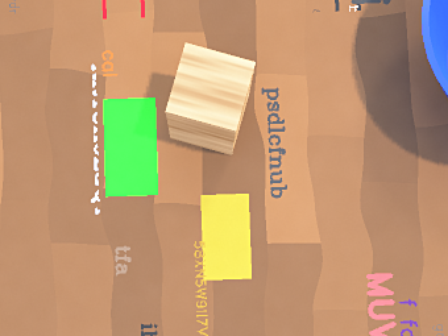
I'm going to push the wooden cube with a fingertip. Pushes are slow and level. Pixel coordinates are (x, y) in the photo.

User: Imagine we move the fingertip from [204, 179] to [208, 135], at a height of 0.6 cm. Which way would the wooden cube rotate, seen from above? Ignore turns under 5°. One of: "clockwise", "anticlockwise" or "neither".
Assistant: neither
